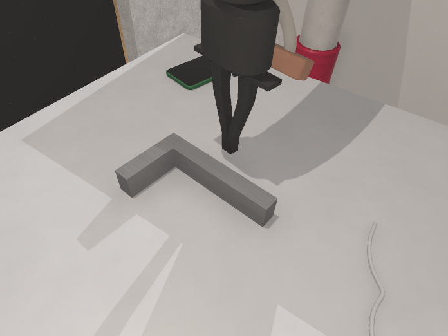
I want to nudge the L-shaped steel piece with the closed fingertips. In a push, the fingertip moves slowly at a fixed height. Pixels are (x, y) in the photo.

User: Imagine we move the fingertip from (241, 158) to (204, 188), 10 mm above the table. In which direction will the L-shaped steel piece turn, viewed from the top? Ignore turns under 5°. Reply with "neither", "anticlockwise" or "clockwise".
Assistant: clockwise
